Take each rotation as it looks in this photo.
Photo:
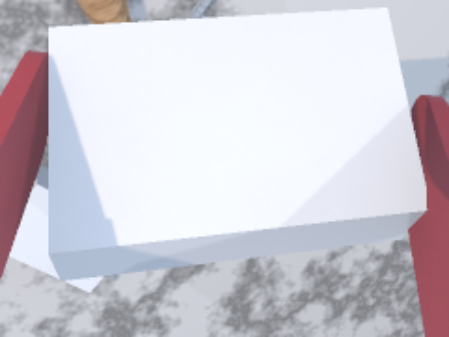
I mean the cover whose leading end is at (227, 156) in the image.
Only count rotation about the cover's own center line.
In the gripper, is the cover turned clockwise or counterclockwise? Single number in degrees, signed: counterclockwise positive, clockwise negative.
12
